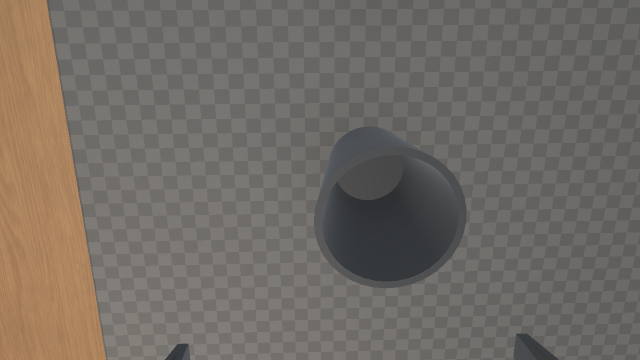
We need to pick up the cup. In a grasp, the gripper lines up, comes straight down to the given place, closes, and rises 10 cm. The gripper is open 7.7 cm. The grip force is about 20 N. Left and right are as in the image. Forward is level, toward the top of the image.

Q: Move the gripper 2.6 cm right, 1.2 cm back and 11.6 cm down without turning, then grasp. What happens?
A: It's held firmly, and lifts cleanly.

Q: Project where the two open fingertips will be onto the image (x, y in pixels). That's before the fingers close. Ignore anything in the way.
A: (302, 211) and (470, 207)

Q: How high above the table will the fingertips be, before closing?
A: 7.0 cm

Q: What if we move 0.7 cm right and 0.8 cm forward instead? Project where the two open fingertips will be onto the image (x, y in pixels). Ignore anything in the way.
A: (218, 326) and (548, 316)

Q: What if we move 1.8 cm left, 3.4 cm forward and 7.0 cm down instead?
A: (171, 139) and (396, 134)
